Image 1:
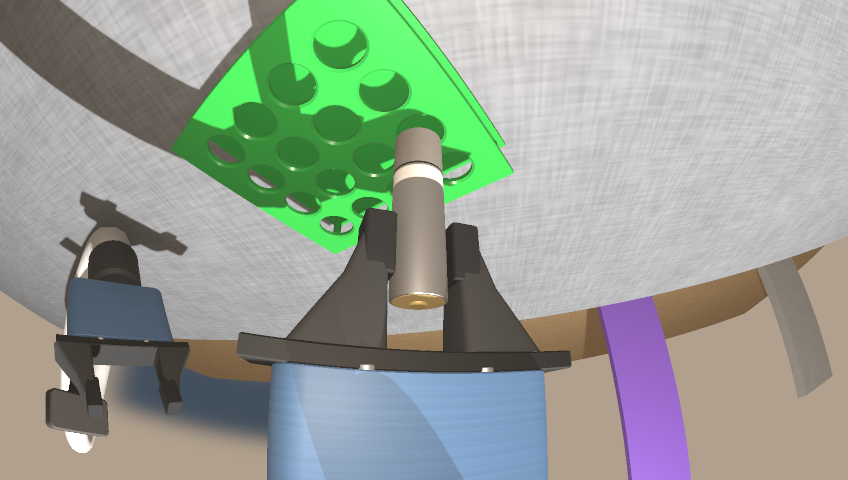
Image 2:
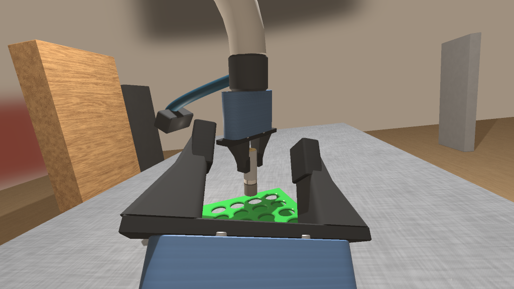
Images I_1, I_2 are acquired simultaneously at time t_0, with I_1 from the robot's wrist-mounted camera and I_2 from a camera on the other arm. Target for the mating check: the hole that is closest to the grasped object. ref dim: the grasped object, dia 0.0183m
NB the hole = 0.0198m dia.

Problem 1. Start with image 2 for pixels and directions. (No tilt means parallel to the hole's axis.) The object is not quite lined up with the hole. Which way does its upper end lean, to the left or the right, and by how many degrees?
To the right, 6°
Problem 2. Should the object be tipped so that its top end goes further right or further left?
left
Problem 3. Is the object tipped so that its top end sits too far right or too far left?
right
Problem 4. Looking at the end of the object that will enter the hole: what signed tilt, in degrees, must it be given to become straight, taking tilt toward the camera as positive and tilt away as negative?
5°
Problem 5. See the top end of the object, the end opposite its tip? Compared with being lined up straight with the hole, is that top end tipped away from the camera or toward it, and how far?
Toward the camera, 5 degrees.
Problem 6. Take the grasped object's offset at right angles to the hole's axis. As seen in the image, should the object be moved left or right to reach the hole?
Right
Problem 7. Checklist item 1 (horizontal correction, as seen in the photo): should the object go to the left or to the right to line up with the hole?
Right
